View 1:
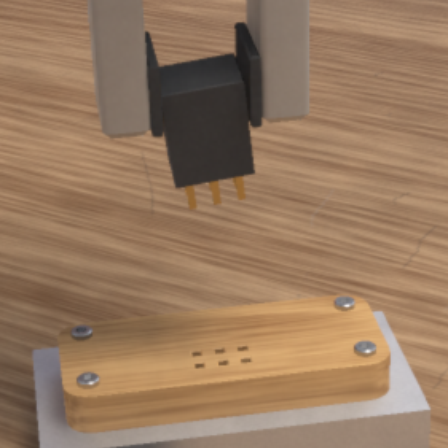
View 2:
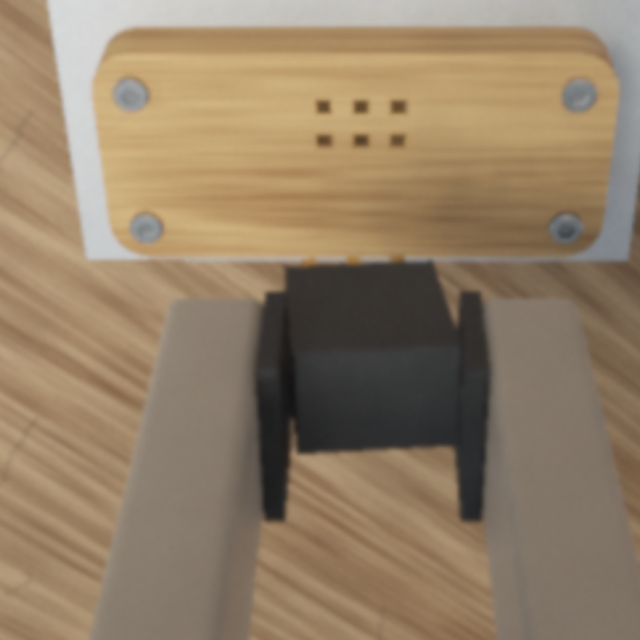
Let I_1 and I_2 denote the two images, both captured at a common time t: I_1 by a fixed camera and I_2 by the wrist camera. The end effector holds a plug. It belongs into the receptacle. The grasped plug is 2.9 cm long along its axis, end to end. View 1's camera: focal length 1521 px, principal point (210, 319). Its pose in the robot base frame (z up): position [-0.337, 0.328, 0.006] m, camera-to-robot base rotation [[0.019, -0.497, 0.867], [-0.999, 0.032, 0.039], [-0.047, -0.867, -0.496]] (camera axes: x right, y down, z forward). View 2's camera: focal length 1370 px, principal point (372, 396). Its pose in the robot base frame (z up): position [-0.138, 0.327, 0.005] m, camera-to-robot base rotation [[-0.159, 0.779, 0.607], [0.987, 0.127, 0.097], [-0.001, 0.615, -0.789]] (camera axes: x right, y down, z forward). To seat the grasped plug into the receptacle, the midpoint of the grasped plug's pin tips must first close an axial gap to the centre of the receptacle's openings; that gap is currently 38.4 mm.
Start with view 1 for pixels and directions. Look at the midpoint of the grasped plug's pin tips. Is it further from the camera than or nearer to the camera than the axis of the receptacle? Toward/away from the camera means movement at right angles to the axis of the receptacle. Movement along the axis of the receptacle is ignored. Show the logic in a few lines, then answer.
View 1: tip at (215, 195), receptacle at (220, 356)
View 2: tip at (353, 283), receptacle at (361, 125)
Let g be the gap along the axis, d the offset away from view 1's camera, and s the offset to the right in view 1
s ≈ 0.5 mm
In view 1 it looks 33.3 mm out along the axis: 0.86 g + 0.52 d = 33.3
In view 2 it looks 17.9 mm out along the axis: 0.45 g + 0.89 d - 0.09 s = 17.9
Solving: g = 38.2 mm, d = 0.8 mm
=> further
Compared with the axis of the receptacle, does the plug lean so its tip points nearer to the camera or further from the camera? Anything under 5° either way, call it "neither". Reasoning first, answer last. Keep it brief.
If it were straight, the plug would be seen about 65° from end-on
It's seen about 54° from end-on
Its rear end leans 65 - 54 = 11° nearer to the camera, so its tip points further from the camera
=> further
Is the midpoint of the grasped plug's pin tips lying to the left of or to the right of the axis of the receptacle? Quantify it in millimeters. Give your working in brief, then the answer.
Tip at (215, 195), receptacle at (220, 356)
Gap along the axis ≈ 38.4 mm
Pushed straight in, it lands at (223, 354)
Its miss has a component of 2.3 px to the right
Scale that way ≈ 4.58 px/mm
Offset = 2.3 / 4.58 = 0.5 mm
=> right, 0.5 mm
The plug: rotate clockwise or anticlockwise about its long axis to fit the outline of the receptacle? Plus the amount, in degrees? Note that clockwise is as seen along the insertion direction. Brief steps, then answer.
Across its tip, its midline runs from (187, 200) to (243, 190)
Matched to the receptacle, that would run from (187, 200) to (243, 190)
So it's rolled about 0°
=> 0°
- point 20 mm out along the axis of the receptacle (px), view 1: (216, 275)
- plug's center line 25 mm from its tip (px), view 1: (200, 92)
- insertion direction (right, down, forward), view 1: [0.05, 0.87, 0.50]
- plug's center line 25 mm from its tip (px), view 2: (374, 382)
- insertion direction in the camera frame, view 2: [0.00, -0.61, 0.79]
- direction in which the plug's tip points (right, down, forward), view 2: [-0.10, -0.47, 0.88]
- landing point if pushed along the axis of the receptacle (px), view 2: (357, 129)
